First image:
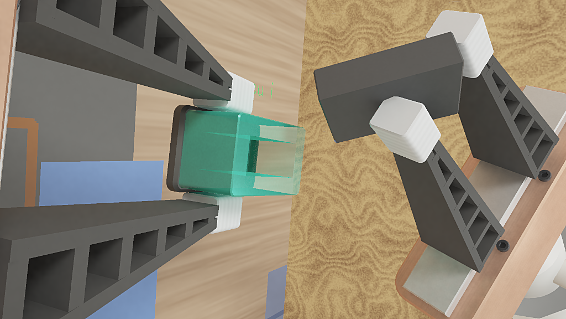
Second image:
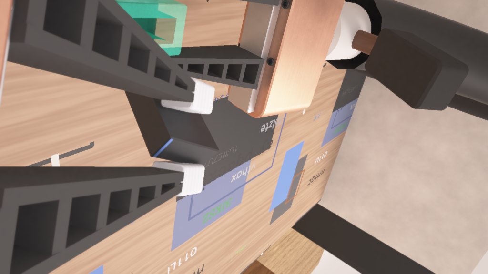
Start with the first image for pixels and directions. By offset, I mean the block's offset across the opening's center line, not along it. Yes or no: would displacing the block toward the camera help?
Yes

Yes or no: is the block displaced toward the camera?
No

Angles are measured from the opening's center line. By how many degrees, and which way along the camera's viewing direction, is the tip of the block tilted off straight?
20° toward the camera

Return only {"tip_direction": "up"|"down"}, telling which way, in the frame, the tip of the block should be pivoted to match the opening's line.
{"tip_direction": "up"}

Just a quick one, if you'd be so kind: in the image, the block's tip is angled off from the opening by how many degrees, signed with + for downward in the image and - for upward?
+18°

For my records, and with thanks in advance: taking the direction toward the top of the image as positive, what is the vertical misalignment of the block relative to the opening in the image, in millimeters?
+16 mm

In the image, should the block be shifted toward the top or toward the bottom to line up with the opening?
Toward the bottom
